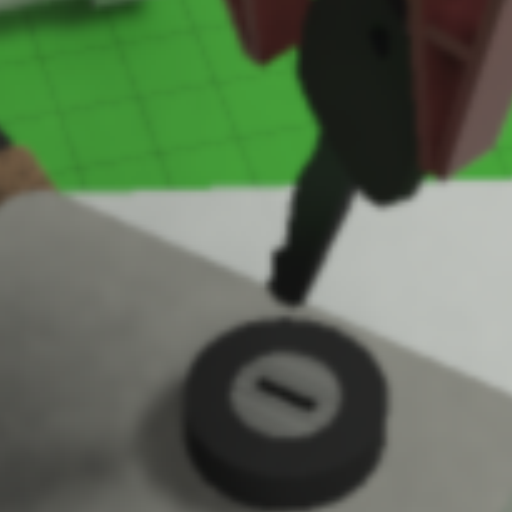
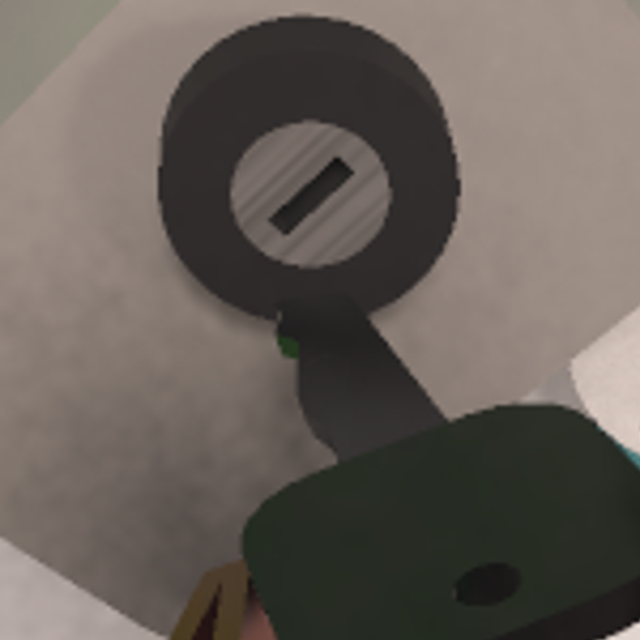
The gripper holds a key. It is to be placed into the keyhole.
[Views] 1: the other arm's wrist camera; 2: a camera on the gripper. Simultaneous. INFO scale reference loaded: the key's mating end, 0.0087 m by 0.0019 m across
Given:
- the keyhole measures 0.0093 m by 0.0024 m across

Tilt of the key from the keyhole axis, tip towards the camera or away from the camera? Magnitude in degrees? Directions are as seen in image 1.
8 degrees away
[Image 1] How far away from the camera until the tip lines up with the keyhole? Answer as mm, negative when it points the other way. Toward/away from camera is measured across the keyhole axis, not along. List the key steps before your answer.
Image 1: tip at (277, 291), keyhole at (286, 395)
Image 2: tip at (292, 307), keyhole at (310, 196)
Let g be the gap along the axis, d the offset away from image 1's camera, and s the offset to the right in image 1
s ≈ -1.6 mm
In image 1 it looks 13.1 mm out along the axis: 0.64 g + 0.76 d = 13.1
In image 2 it looks -2.4 mm across the axis (right is positive): -0.93 d + 0.36 s = -2.4
Solving: g = 18.1 mm, d = 2.0 mm
Answer: -2.0
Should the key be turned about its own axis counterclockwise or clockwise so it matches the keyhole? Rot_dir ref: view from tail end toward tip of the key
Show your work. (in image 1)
Across its tip, its midline runs from (272, 283) to (281, 300)
Matched to the keyhole, that would run from (268, 286) to (285, 297)
So it's rolled about 30° clockwise
Answer: Counterclockwise
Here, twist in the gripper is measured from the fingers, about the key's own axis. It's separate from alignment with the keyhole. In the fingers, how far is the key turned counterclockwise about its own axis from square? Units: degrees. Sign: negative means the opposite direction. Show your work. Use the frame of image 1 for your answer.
Across its tip, its midline runs from (272, 283) to (281, 300)
Square in the fingers, that would run from (270, 284) to (283, 299)
So it's rolled about 11° clockwise
Answer: -11
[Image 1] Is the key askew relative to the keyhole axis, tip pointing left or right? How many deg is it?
14 degrees left
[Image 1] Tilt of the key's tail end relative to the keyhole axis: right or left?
Right
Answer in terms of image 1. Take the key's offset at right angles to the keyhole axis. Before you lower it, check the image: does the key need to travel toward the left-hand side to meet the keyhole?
No
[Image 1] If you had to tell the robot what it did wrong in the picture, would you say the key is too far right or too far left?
I'd say it's too far left.
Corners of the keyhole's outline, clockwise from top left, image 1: (261, 375), (320, 402), (311, 414), (252, 387)
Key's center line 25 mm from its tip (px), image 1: (329, 174)
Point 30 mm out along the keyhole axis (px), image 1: (291, 237)
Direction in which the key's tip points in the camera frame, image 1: [-0.26, 0.39, 0.88]
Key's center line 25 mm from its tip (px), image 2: (373, 427)
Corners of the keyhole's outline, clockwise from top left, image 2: (266, 220), (337, 155), (355, 172), (285, 236)
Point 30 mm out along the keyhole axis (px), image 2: (327, 376)
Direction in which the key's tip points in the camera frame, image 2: [-0.32, -0.46, 0.83]
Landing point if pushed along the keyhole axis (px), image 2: (286, 206)
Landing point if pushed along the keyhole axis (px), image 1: (274, 383)
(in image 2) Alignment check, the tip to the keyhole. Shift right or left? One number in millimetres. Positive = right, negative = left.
2.4
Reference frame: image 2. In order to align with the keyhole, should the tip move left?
No
